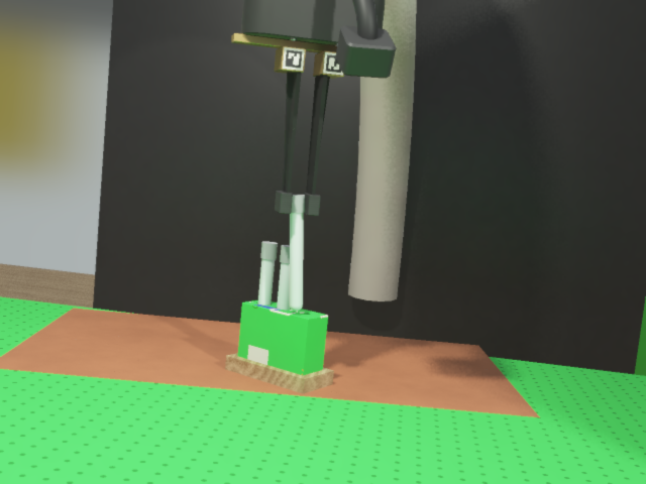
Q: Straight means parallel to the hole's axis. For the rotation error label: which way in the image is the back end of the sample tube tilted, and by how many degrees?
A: Left, 4.8°
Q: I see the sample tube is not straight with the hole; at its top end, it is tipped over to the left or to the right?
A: It is tipped to the left.
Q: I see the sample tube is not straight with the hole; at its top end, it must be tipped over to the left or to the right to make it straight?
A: It must be tipped to the right.
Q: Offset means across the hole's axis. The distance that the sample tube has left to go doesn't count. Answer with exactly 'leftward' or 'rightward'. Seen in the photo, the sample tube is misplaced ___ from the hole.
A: leftward
